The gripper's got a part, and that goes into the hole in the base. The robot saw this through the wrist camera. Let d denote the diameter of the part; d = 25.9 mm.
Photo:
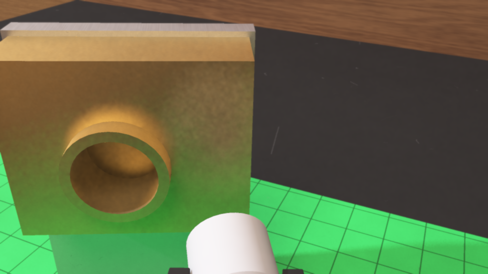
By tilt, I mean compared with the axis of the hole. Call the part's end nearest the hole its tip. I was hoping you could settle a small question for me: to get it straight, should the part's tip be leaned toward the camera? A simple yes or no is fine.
No
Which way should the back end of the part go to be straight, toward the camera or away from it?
Toward the camera, by 7°.
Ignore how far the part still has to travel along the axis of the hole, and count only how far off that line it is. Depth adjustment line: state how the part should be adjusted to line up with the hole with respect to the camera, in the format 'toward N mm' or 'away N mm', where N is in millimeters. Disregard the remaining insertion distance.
toward 4.0 mm
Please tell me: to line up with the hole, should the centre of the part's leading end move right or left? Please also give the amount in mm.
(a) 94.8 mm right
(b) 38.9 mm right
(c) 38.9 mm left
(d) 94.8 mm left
c
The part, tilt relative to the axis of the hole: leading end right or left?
left
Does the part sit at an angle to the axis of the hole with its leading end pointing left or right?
left
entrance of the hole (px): (114, 179)
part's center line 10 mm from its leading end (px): (232, 267)
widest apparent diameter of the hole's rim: 89 px
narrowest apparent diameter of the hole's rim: 71 px
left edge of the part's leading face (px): (186, 241)
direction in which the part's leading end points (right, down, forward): [-0.17, -0.61, 0.78]
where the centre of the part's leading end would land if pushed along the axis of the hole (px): (226, 202)
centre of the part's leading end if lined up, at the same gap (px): (101, 218)
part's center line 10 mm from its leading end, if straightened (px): (228, 264)
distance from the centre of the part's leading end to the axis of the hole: 39.1 mm
